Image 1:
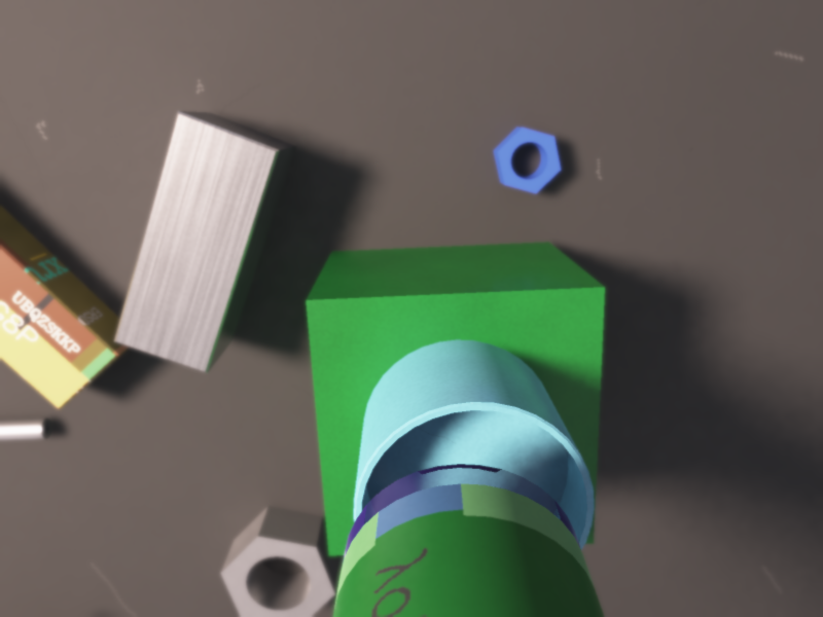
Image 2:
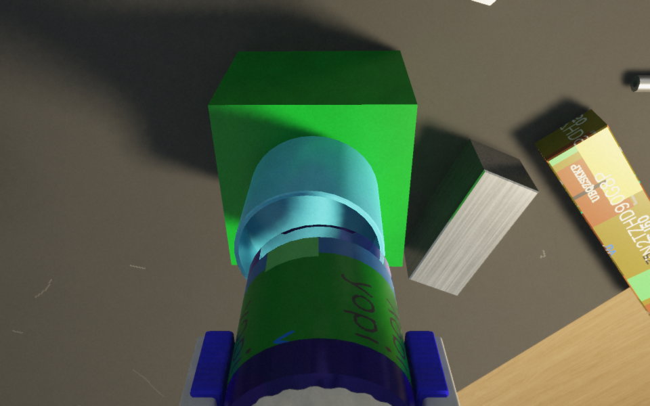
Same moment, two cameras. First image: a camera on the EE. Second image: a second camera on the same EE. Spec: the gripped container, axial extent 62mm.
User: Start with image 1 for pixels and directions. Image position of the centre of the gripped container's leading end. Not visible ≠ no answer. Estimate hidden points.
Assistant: [460, 558]
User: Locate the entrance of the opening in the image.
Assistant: [474, 513]
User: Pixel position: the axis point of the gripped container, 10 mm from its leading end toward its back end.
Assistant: [464, 603]
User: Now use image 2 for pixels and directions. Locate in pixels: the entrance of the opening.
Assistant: [309, 255]
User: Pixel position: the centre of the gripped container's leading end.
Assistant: [319, 278]
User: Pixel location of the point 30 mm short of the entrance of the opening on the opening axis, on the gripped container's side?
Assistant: [302, 334]
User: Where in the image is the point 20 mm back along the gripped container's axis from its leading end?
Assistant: [319, 333]
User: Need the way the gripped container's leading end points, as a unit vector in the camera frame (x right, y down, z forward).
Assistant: [0.00, -0.52, 0.85]
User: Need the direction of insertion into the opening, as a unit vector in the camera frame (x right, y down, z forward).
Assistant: [0.04, -0.55, 0.83]
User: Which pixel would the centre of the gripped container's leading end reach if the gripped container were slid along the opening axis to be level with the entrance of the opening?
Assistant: [320, 253]
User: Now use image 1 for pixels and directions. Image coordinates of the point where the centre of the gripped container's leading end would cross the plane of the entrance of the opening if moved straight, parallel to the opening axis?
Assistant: [455, 518]
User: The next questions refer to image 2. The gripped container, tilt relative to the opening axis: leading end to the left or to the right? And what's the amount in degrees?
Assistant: 1.9° left
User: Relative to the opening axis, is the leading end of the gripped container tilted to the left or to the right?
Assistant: left
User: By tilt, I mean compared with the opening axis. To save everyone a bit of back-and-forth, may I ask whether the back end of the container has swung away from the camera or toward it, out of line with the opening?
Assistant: Toward
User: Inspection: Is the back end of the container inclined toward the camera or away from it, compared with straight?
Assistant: The back end is inclined 2.2° toward the camera.
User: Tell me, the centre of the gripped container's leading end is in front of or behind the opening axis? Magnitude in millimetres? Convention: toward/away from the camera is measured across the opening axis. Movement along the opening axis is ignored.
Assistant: 1 mm in front
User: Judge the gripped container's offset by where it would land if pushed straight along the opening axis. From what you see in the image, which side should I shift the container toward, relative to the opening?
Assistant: The left
